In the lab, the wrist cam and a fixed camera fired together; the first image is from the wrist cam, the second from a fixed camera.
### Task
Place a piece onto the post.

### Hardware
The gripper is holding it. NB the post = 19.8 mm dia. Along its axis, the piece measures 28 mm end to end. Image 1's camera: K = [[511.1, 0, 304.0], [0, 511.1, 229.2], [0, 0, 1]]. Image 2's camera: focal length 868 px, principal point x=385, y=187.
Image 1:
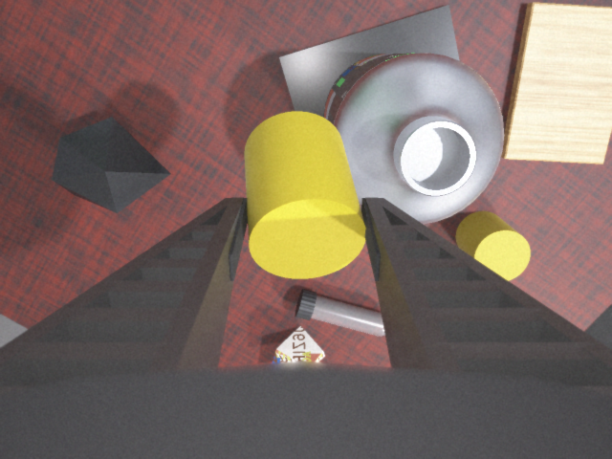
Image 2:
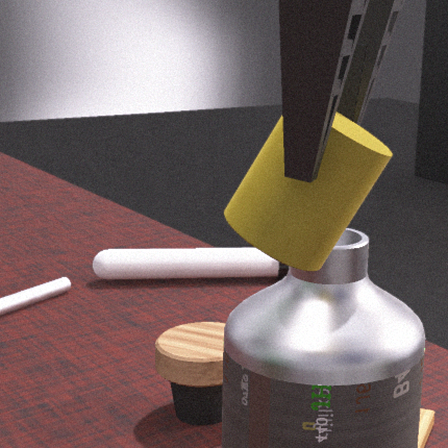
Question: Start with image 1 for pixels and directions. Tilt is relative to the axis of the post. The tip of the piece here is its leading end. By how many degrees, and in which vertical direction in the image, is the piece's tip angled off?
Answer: 28° up
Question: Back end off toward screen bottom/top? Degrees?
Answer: Toward screen bottom, 28°
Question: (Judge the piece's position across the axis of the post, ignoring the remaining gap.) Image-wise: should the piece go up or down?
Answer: Down
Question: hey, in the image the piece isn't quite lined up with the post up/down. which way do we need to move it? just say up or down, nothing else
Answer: down
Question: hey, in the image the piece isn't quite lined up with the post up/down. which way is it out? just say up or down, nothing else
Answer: up
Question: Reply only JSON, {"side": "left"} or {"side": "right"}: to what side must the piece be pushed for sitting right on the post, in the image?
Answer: {"side": "right"}
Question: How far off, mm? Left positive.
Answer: 36.5 mm
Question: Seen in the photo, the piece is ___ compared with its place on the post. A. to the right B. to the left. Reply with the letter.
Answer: B
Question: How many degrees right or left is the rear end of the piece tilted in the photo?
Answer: 6° right.
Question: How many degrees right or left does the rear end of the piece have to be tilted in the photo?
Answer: 6° left.
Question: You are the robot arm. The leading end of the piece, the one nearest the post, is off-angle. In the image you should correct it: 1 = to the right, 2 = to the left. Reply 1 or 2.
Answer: 1
